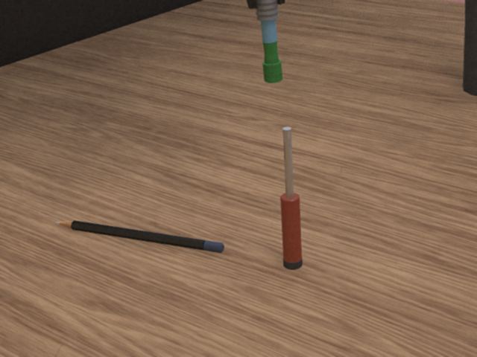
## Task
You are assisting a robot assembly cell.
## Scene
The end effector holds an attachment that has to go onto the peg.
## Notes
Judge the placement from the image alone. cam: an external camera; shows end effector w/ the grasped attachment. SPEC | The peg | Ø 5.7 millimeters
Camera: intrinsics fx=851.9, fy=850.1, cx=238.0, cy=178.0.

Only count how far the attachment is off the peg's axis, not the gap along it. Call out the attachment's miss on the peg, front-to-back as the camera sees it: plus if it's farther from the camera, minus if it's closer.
+7.8 mm

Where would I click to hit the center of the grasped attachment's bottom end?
[273, 80]

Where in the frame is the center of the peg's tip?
[287, 128]

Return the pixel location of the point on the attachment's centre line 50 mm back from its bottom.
[266, 5]

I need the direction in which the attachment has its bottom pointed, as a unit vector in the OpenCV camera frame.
[0.10, 0.90, 0.43]

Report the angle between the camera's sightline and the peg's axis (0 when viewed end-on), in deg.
68°

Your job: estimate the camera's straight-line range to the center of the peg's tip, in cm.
56.7 cm

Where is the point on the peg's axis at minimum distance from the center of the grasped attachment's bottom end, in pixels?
[285, 83]

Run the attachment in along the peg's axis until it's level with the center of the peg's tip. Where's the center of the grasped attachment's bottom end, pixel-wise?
[275, 124]

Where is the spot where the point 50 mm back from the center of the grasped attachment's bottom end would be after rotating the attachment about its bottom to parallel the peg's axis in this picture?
[269, 4]
